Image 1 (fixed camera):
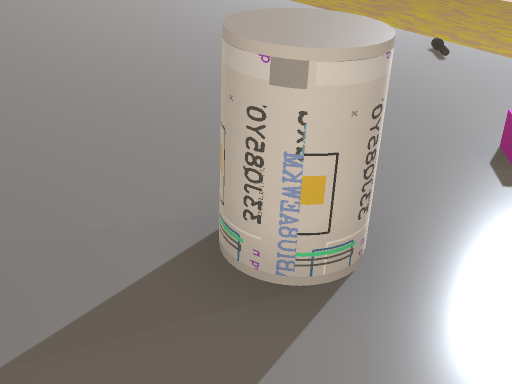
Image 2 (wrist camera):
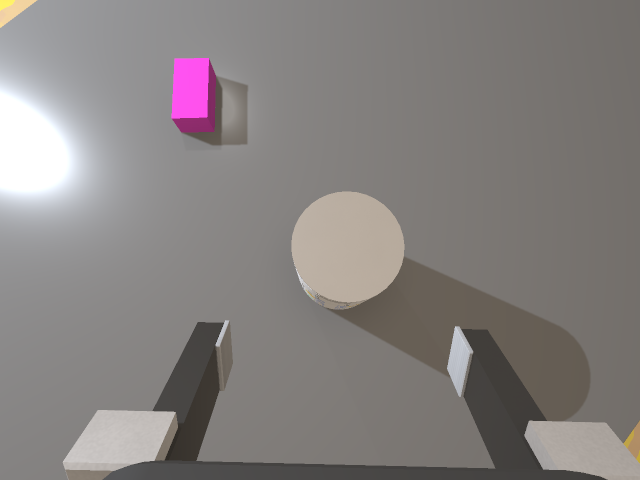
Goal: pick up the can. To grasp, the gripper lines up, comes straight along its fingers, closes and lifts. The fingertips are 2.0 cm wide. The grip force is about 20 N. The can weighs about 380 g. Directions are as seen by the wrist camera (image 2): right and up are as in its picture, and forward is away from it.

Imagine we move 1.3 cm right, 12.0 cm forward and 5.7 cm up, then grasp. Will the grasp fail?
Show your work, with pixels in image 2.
Open fingertips: (290, 214) and (411, 218)
Their height above the table: 10.0 cm
Way in: clear.
The fingers overlap it by 2.0 cm from their tips.
Width at the pads: 7.2 cm
Once gripped, the pads press on it about 10° from head-on.
Weight: about 380 g
Center of mass: (342, 259)
The pads can hold that.
Answer: No

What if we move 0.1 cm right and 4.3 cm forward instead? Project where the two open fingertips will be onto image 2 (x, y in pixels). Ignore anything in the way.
(253, 319) and (423, 323)

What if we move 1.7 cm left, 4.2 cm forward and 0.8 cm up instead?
(215, 303) and (386, 307)

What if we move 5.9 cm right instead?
(385, 341) and (604, 347)

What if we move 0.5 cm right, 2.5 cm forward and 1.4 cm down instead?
(255, 359) and (442, 364)

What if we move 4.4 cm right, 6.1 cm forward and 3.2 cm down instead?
(339, 371) and (495, 375)

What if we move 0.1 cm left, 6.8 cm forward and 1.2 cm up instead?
(256, 289) and (407, 293)

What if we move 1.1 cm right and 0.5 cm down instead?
(259, 353) and (478, 359)
